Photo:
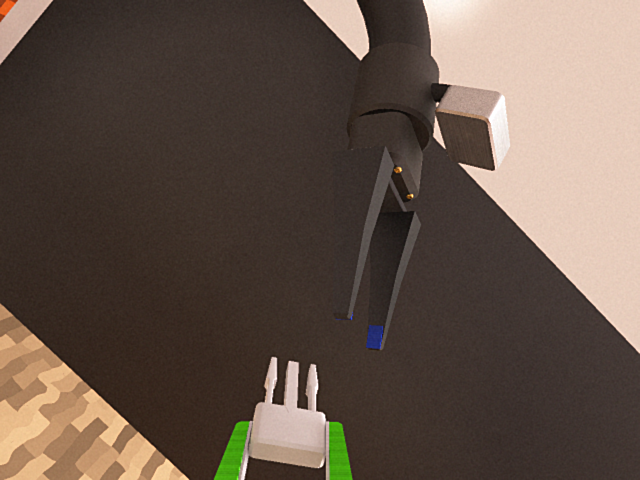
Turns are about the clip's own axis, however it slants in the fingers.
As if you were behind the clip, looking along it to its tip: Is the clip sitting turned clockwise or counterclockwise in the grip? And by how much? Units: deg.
clockwise, 13°
